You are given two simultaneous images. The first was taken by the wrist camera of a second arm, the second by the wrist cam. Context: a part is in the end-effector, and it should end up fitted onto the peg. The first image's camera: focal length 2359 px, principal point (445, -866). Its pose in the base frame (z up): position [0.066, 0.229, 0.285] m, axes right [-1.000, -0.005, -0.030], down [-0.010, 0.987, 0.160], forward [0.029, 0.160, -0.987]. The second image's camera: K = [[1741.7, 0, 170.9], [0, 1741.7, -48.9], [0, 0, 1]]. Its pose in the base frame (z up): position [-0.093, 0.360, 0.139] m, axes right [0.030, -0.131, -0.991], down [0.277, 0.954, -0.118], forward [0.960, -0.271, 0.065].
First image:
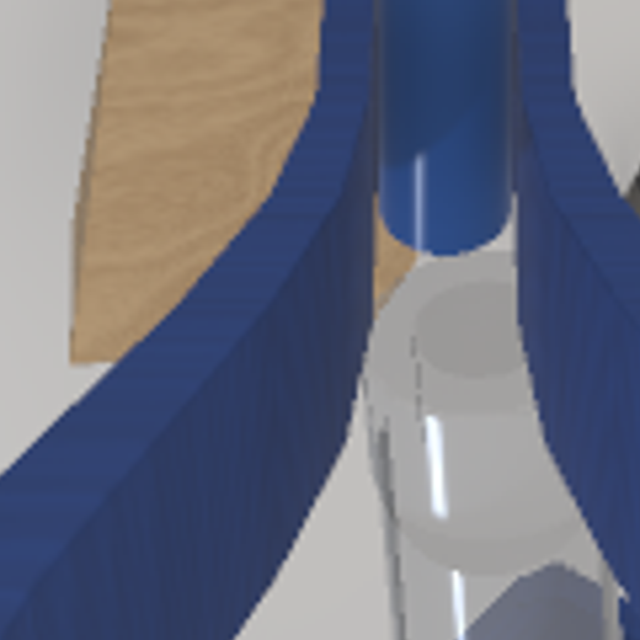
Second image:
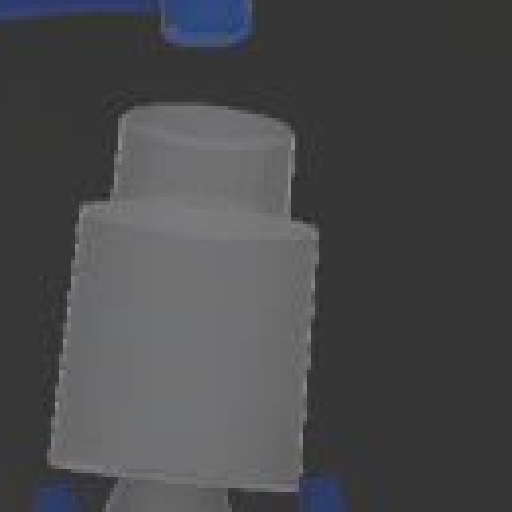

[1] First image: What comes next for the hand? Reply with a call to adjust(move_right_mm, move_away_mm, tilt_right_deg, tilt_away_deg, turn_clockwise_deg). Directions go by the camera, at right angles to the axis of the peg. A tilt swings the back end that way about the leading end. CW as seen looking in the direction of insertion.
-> adjust(-2.5, 0.1, -4, 7, 0)
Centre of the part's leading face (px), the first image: (482, 328)
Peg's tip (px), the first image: (445, 216)
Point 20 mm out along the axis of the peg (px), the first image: (445, 457)
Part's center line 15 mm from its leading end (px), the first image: (498, 526)
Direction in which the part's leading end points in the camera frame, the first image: [-0.07, -0.98, -0.19]
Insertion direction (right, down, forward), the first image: [0.00, -0.95, -0.31]
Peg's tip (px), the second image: (206, 40)
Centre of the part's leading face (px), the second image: (208, 127)
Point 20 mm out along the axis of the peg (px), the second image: (212, 250)
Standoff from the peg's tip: 9 mm
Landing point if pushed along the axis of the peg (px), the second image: (205, 34)
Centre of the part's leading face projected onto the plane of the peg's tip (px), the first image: (483, 218)

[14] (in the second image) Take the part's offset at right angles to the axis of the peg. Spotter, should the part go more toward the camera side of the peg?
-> No

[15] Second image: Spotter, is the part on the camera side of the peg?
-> Yes
